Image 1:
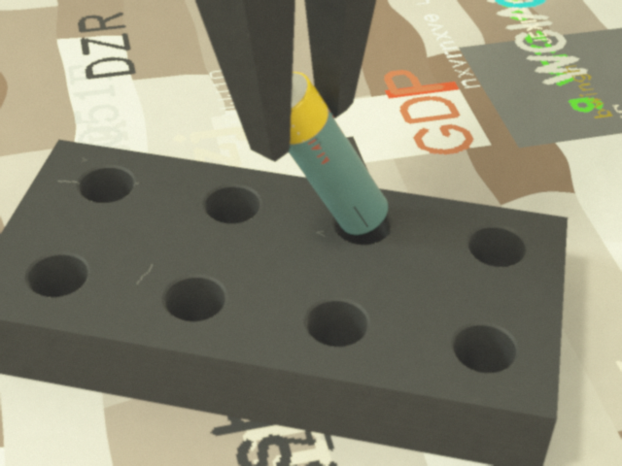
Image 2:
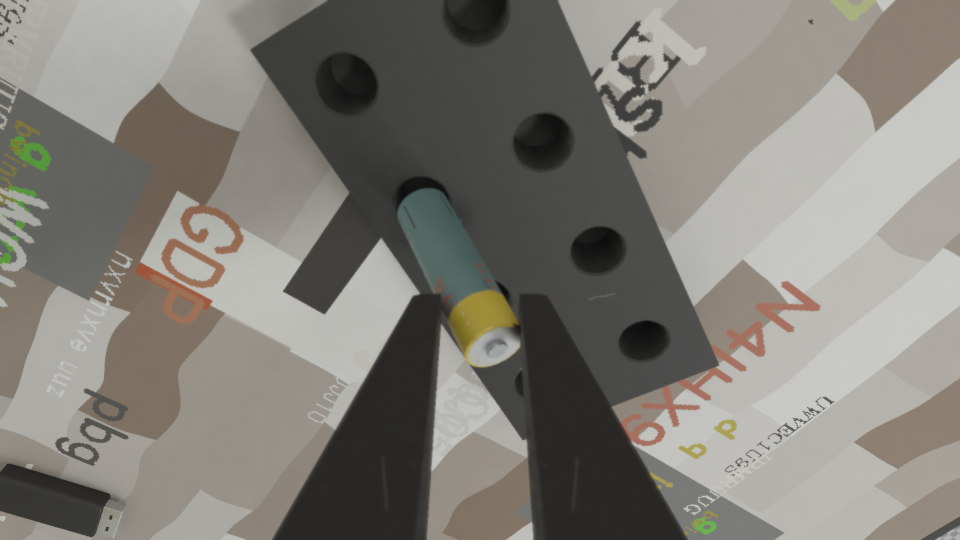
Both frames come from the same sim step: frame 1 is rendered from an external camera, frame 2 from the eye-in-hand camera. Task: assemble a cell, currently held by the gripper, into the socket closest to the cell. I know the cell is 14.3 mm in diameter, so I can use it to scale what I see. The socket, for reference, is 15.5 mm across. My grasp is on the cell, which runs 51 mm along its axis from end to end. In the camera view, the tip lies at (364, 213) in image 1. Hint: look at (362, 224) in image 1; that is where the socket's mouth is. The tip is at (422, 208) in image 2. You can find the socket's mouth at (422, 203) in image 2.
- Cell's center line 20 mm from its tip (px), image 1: (334, 169)
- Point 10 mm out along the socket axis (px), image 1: (364, 196)
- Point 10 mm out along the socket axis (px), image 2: (419, 219)
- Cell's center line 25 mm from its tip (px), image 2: (455, 270)
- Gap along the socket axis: 5 mm
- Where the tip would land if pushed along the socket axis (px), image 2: (423, 201)
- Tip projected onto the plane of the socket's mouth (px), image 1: (363, 225)
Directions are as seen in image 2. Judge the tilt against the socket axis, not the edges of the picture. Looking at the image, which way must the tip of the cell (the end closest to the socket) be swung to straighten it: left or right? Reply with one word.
right
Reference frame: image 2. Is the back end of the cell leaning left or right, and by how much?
Right, 26°
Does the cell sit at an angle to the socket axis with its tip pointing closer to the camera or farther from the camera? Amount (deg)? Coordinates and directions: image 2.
10° closer
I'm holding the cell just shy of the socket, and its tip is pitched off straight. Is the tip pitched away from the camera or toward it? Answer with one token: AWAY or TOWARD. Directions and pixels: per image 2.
TOWARD
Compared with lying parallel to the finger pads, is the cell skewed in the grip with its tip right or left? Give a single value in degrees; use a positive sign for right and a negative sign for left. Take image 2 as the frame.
-22
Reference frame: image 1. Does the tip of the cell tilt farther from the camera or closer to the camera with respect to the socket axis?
Farther
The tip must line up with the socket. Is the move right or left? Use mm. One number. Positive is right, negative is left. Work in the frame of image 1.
0
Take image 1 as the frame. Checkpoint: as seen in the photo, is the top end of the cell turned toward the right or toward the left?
left
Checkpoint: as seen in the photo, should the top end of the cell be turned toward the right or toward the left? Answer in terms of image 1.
right
